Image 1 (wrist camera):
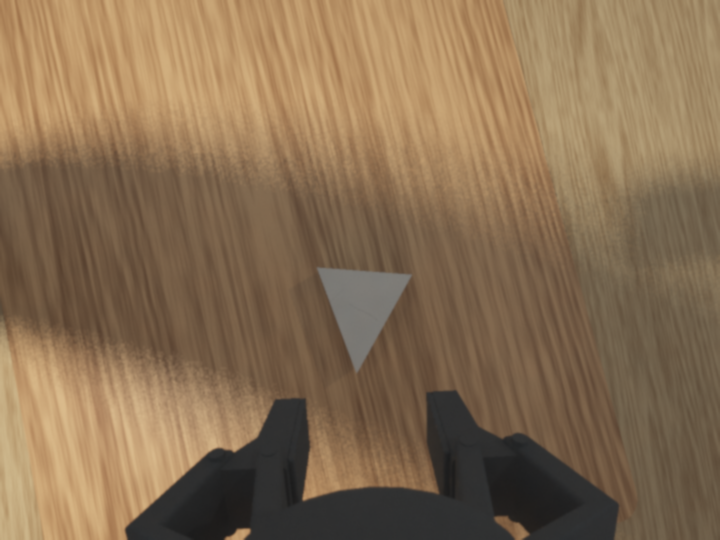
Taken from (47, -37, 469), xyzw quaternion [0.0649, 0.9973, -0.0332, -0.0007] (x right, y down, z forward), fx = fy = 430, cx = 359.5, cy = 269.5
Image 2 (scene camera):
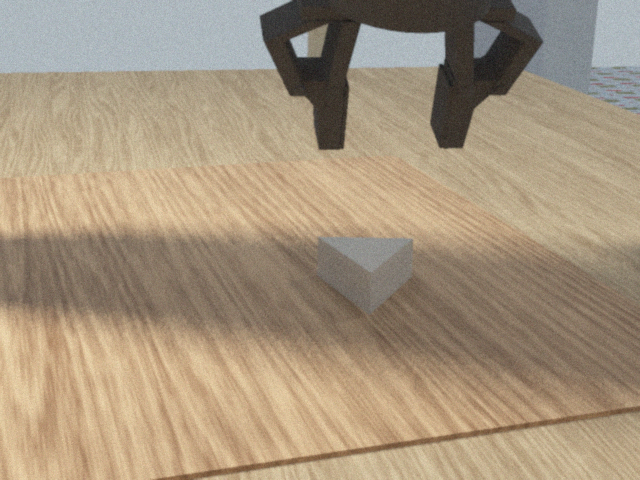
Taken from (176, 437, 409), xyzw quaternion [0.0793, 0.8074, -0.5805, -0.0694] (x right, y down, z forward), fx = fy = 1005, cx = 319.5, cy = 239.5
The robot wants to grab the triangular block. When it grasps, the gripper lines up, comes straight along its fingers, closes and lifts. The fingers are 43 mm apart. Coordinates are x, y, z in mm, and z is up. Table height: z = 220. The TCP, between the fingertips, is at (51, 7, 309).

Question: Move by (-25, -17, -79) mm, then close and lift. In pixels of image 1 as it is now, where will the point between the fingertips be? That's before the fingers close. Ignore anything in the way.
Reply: (406, 342)

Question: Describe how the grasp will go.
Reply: A finger hits the triangular block on the way in.

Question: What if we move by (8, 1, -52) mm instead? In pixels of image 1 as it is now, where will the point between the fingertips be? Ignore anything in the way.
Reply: (349, 394)

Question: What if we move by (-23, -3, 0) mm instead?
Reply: (428, 402)
